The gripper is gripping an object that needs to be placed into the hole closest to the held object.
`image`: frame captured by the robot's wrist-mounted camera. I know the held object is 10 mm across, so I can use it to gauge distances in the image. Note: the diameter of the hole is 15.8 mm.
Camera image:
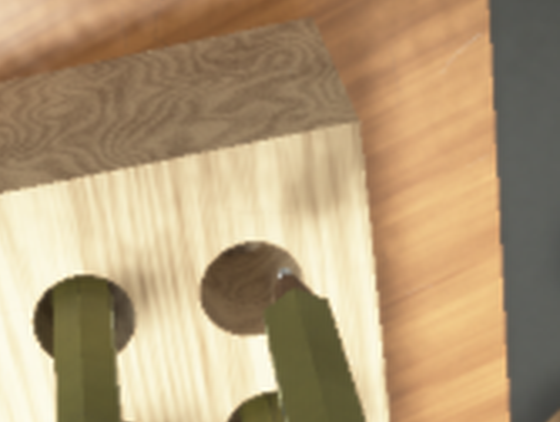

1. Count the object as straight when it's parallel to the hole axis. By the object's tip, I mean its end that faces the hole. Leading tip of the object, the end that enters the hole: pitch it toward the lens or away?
Toward the lens

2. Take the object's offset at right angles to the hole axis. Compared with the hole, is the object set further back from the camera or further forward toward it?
Further forward

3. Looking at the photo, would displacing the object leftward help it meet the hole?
Yes
